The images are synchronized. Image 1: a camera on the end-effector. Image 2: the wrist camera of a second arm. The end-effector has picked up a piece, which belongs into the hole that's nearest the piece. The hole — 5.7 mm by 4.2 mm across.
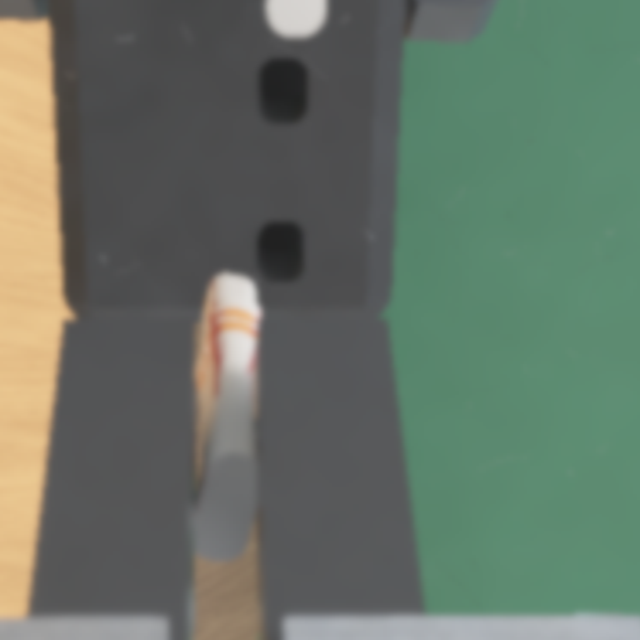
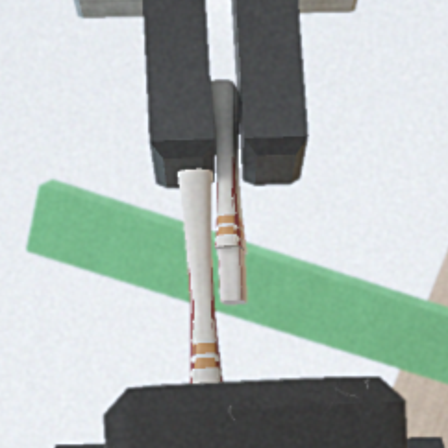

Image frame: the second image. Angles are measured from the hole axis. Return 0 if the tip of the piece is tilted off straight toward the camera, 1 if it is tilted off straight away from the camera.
0
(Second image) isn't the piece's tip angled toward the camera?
yes
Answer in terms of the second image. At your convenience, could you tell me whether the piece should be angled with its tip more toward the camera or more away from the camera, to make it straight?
Away
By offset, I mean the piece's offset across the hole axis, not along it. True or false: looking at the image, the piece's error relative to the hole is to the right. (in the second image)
True
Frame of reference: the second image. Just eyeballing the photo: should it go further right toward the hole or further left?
It should go further left.
